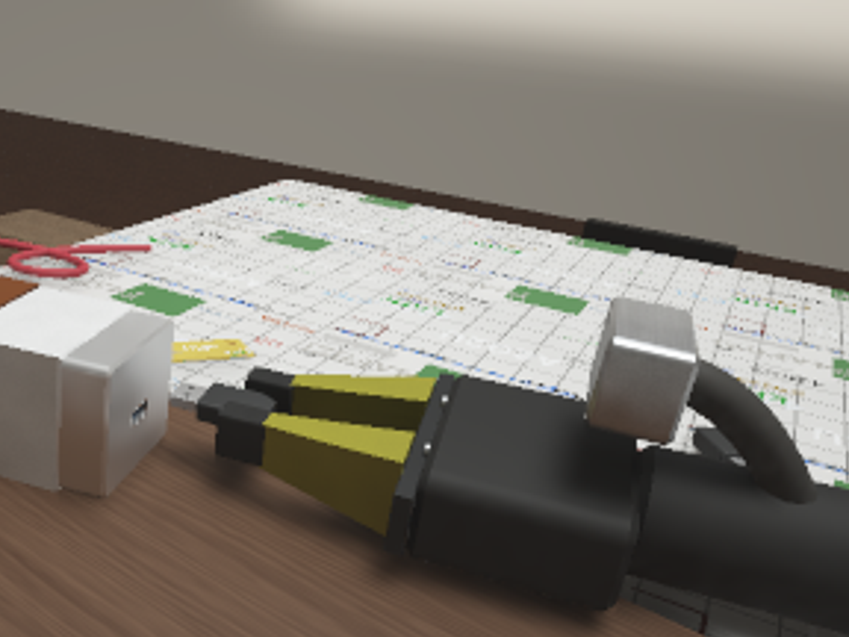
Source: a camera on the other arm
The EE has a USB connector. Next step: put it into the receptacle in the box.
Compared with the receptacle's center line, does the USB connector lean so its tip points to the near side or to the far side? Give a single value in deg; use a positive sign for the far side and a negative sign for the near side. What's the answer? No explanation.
1
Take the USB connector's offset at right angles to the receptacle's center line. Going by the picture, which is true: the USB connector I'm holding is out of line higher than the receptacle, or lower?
higher
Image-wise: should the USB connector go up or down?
Down
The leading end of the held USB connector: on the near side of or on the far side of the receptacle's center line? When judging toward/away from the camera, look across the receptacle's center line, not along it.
far side
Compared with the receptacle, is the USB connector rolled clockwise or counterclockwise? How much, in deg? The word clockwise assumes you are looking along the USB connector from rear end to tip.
Hard to tell from this view: probably between 0° and 43° counterclockwise. A closer look or another angle would help.
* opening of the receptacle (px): [139, 412]
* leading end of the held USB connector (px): [175, 393]
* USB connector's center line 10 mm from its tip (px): [199, 399]
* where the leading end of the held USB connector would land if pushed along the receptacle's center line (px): [160, 389]
